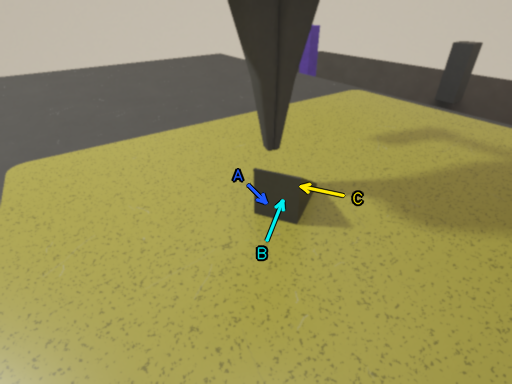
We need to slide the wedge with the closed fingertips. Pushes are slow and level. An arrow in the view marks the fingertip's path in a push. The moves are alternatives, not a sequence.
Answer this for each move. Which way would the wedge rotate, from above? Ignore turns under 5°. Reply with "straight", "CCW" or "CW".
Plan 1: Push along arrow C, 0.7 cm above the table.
CCW
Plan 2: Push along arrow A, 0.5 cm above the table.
CCW
